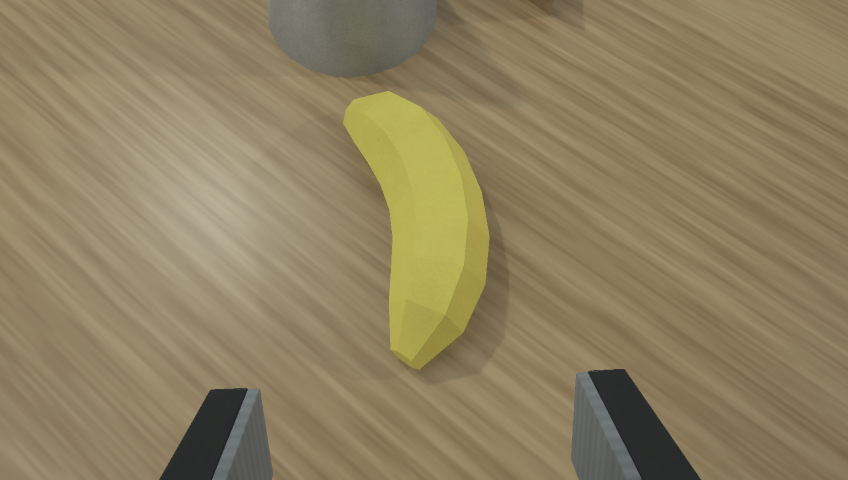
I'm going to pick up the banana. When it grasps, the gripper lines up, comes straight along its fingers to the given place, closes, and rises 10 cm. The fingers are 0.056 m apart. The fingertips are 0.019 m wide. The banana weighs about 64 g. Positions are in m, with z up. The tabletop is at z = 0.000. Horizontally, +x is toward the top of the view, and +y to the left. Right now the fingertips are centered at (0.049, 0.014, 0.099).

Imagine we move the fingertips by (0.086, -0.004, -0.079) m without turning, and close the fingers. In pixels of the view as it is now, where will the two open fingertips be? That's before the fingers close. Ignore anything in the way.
(356, 208) and (513, 201)

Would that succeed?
Yes.

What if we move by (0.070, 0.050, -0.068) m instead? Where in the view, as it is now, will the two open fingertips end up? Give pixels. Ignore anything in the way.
(184, 236) and (355, 228)

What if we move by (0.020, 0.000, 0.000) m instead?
(278, 325) and (562, 311)

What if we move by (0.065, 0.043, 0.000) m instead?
(106, 133) and (355, 122)

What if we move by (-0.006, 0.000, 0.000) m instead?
(263, 466) and (576, 450)

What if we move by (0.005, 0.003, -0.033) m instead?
(289, 428) and (526, 415)

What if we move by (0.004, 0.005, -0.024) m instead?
(270, 427) and (524, 414)

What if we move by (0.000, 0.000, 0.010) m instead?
(253, 424) and (586, 407)

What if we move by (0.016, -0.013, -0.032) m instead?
(358, 378) and (588, 366)
